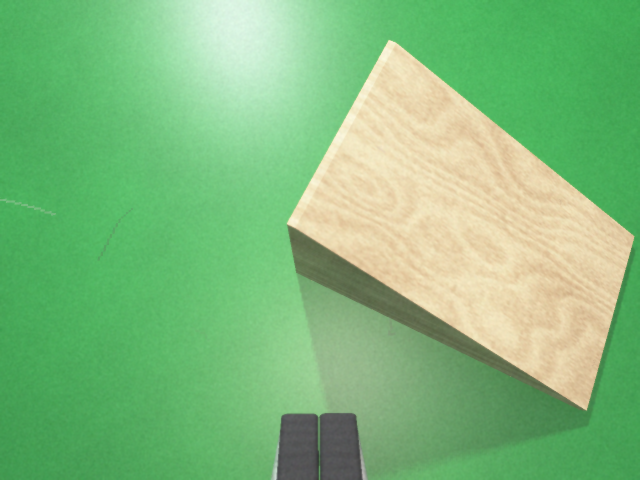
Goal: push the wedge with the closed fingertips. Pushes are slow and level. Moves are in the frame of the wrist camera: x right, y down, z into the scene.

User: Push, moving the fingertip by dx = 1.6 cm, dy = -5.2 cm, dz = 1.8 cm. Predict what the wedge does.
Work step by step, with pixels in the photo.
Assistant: The push goes from [319, 435] to [377, 219].
In the photo, it goes mostly up.
The center of mass is at [437, 222].
The push's line passes left of the center of mass.
Pushing up, left of the center of mass, turns it clockwise.
Answer: It slides, and turns clockwise by about 20° (seen from above).

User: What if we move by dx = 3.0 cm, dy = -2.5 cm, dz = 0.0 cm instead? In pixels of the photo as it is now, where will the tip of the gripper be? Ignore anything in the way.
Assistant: [447, 331]

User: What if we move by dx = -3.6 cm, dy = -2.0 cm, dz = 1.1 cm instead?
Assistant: [180, 340]

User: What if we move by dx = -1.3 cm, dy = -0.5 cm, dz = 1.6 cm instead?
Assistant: [272, 390]

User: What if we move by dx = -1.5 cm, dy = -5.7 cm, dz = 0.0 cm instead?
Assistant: [256, 195]
